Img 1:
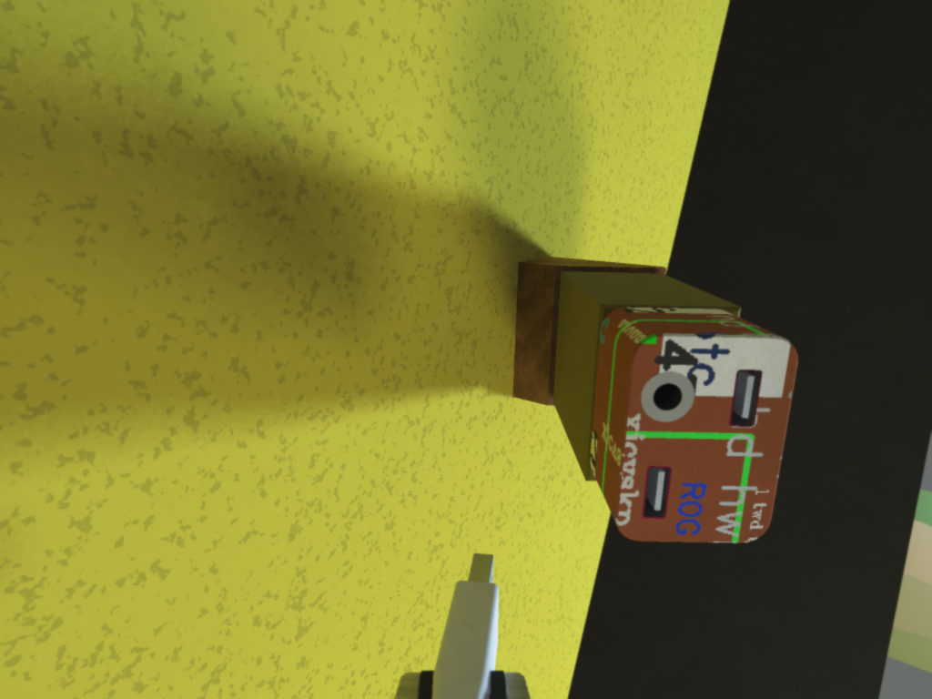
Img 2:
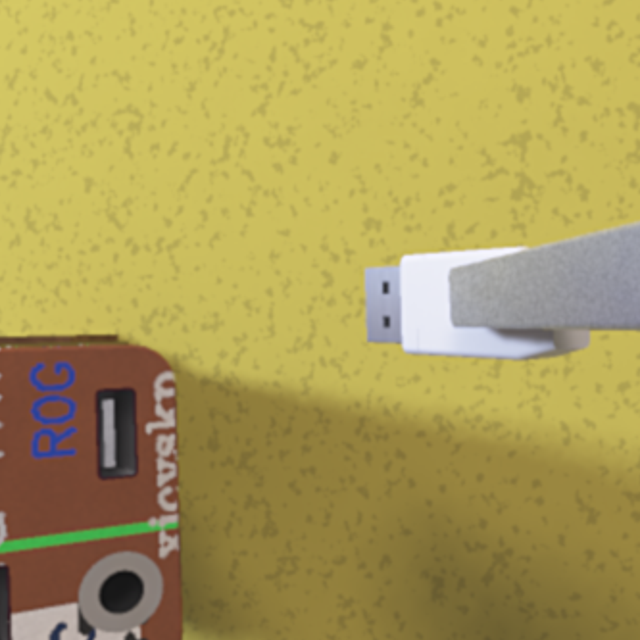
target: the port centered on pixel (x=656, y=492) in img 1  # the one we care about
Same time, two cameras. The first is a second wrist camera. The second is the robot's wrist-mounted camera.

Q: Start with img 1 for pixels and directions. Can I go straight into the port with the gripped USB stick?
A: Not yet. Tilt the gripped USB stick's rear end 7° to the right and 4° away from the viewer, pivoting on its tip. Move the gripped USB stick 42.7 mm to the right and 4.7 mm toward the viewer. Then push it straight in.
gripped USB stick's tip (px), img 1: (483, 577)
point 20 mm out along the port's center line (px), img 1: (688, 543)
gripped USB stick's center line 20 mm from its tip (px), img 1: (472, 639)
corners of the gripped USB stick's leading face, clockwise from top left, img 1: (473, 552), (493, 554), (493, 602), (473, 600)
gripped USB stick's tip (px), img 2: (376, 304)
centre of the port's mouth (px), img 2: (116, 433)
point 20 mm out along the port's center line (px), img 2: (153, 445)
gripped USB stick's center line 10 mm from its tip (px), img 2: (414, 304)
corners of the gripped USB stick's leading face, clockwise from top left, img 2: (364, 267), (386, 267), (388, 341), (366, 342)
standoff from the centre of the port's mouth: 6.7 mm
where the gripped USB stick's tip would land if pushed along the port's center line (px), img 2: (358, 306)
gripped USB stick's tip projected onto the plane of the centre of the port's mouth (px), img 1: (482, 559)
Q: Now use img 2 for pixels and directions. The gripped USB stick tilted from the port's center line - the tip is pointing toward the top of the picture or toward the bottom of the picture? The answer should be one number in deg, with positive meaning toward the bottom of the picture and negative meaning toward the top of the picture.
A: -1
